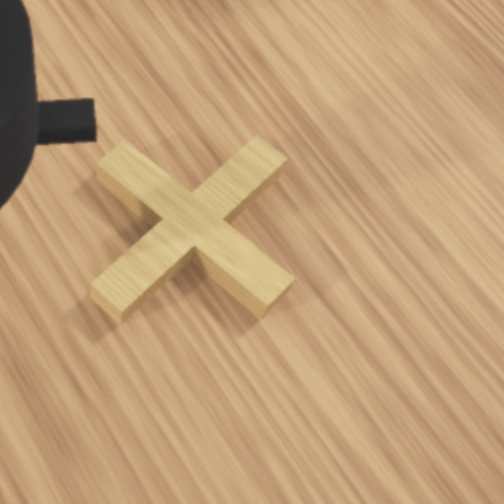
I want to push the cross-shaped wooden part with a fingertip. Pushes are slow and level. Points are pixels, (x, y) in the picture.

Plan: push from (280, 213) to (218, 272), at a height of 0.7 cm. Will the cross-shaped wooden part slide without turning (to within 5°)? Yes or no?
No
